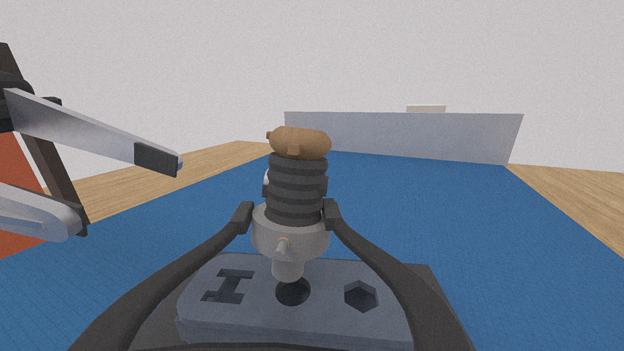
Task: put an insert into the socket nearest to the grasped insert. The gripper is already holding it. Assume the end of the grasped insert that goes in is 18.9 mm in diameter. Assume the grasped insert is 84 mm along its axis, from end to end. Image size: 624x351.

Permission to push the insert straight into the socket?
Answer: Not yet. Swing the insert's back end 9° left and 6° to the near side, pivoting on its bottom. Move the insert 2.6 mm right and 3.0 mm to the near side. Then push it straight in.
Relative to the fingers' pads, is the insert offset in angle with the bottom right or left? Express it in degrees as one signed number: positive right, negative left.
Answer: -8
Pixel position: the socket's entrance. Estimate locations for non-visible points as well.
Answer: (293, 289)
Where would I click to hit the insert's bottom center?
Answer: (287, 271)
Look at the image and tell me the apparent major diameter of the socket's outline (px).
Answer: 36
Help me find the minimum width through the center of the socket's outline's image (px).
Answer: 30
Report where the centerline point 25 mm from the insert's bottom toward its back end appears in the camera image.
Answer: (291, 233)
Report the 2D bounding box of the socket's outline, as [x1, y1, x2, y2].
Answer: [275, 275, 310, 306]
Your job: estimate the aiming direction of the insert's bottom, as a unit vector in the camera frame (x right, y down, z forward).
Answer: [-0.11, 0.97, 0.23]
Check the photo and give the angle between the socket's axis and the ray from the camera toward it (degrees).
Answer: 41
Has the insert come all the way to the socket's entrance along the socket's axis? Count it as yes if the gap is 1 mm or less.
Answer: No
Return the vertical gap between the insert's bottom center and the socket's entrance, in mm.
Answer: 11.6
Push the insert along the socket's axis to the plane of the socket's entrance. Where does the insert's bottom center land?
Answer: (288, 286)
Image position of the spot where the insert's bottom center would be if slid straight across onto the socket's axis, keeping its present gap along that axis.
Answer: (292, 274)
